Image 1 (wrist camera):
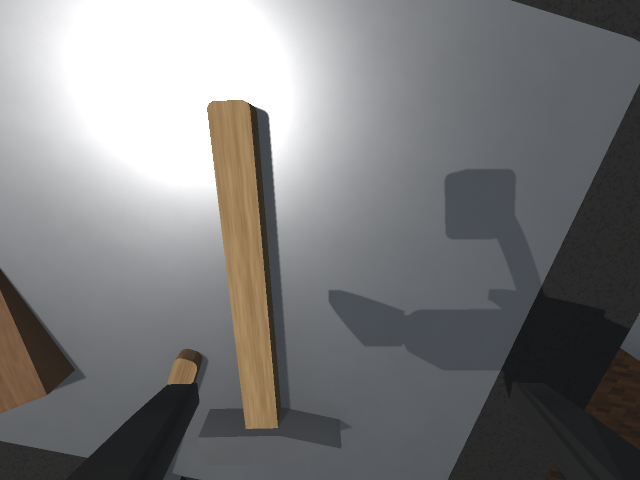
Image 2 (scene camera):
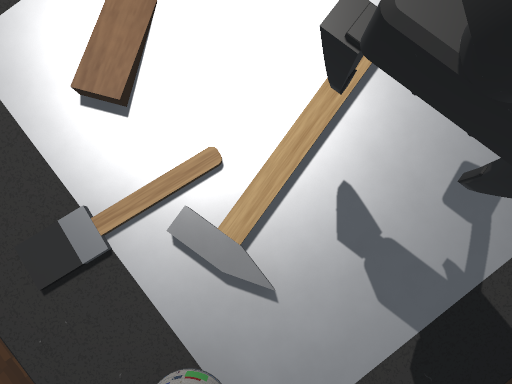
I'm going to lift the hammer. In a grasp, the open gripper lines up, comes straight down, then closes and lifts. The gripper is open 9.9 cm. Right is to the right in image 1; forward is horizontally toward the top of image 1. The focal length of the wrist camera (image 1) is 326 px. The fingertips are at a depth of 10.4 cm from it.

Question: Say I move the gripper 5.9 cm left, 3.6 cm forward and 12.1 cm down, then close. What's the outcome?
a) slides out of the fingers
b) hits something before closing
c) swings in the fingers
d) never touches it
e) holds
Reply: c

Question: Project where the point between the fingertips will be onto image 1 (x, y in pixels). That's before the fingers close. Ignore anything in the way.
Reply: [246, 208]

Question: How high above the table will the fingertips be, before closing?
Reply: 1.1 cm

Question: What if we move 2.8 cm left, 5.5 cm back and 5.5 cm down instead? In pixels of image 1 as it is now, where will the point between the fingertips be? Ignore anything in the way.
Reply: [287, 402]

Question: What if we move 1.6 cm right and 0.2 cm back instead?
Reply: [405, 396]
